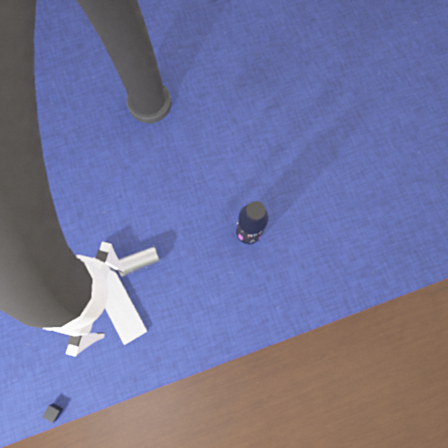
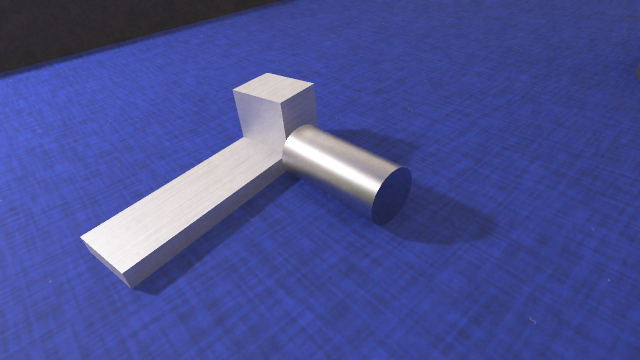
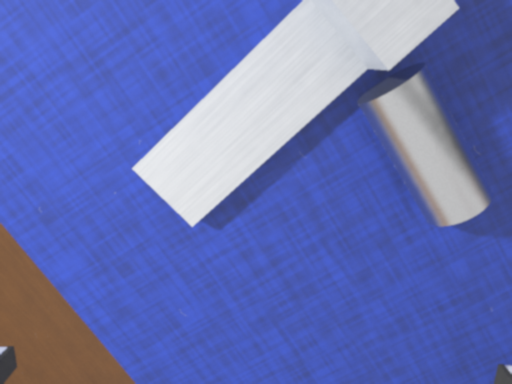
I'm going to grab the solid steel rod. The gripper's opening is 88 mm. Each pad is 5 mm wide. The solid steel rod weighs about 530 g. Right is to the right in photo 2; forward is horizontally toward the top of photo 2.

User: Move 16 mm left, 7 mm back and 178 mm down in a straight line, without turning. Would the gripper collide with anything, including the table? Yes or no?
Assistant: Yes
